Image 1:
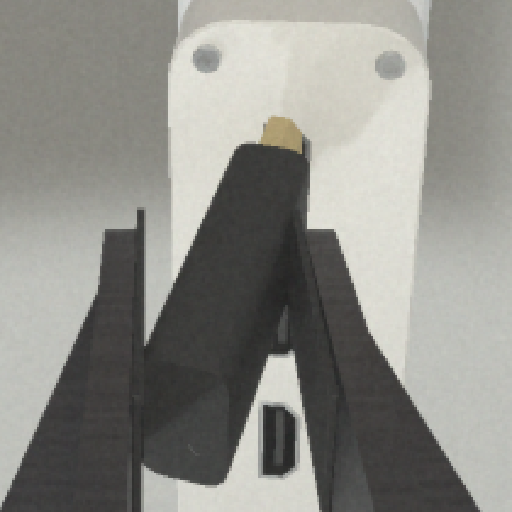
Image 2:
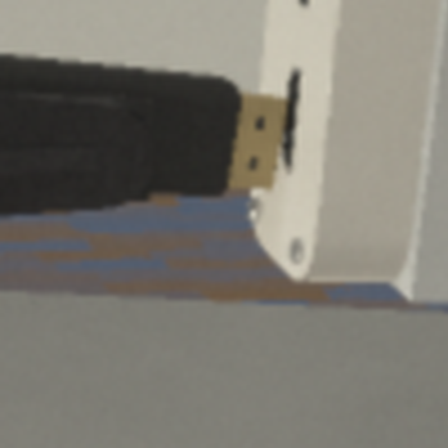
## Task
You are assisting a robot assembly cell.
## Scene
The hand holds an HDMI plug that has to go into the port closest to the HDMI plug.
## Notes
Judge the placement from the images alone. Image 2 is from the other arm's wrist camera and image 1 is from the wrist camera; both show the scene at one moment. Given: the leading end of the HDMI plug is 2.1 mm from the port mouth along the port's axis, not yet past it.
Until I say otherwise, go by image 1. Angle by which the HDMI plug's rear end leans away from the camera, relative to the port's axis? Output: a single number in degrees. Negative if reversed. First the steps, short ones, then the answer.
Leading end at (285, 159)
30 mm back along its center line: (229, 302)
If it were straight, that would be at (274, 292)
The difference has a component of 17.2 px farther from the camera
At about 6.91 px/mm, that's 17.2 / 6.91 = 2.5 mm
Its rear end leans asin(2.5 / 30) = 5° that way, so its leading end points closer to the camera
So: 5
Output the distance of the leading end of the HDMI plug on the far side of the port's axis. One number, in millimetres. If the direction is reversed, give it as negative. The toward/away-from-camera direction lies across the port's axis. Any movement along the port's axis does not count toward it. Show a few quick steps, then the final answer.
Image 1: leading end at (285, 159), port at (286, 173)
Image 2: leading end at (275, 141), port at (290, 118)
Let g be the gap along the axis, d the offset away from image 1's camera, and s the offset to the right in image 1
s ≈ -0.2 mm
In image 1 it looks -2.0 mm out along the axis: 0.52 g + 0.85 d = -2.0
In image 2 it looks 2.2 mm out along the axis: 0.96 g - 0.07 d + 0.28 s = 2.2
Solving: g = 2.1 mm, d = -3.6 mm
So: -3.6
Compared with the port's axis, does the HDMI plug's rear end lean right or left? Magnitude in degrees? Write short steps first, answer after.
Leading end at (285, 159)
30 mm back along its center line: (229, 302)
If it were straight, that would be at (274, 292)
The difference has a component of 44.4 px left
At about 8.6 px/mm, that's 44.4 / 8.6 = 5.2 mm
Its rear end leans asin(5.2 / 30) = 10° that way, so its leading end points right
So: 10° left
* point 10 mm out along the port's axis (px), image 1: (283, 213)
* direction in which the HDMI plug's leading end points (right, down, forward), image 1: [0.30, -0.50, 0.81]
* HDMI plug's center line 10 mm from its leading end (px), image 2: (216, 136)
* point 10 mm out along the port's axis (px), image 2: (227, 115)
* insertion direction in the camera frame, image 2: [0.95, -0.01, 0.32]
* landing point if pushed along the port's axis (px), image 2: (288, 142)
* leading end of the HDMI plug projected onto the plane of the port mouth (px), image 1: (286, 151)
